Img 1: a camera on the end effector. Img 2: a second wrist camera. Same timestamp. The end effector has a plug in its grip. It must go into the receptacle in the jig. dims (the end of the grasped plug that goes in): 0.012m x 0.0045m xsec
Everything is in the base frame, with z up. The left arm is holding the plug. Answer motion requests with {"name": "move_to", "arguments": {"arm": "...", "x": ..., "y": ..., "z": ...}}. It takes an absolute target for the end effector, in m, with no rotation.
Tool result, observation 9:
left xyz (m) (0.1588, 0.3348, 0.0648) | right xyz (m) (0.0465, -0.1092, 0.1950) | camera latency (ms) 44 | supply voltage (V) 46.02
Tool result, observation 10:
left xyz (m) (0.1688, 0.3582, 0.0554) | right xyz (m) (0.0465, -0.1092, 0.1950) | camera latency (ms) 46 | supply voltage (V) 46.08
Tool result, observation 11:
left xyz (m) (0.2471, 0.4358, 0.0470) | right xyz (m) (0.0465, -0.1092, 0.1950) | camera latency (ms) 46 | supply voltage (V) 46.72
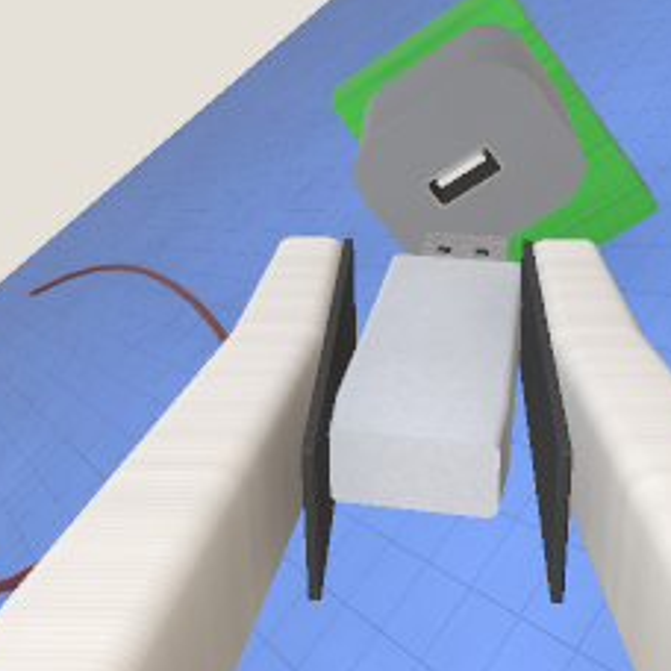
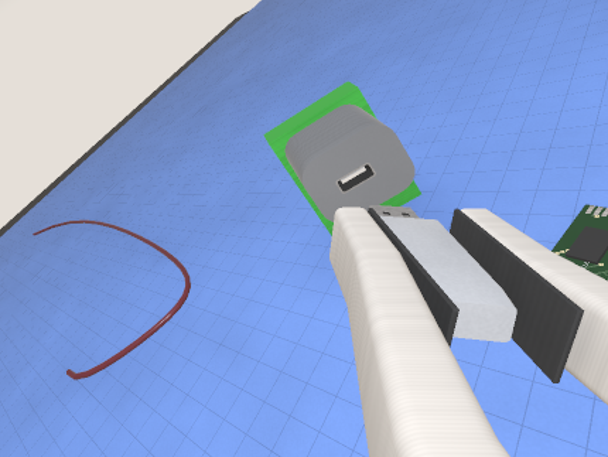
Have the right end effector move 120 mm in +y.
{"name": "move_to", "arguments": {"arm": "right", "x": 0.0465, "y": 0.0108, "z": 0.1950}}
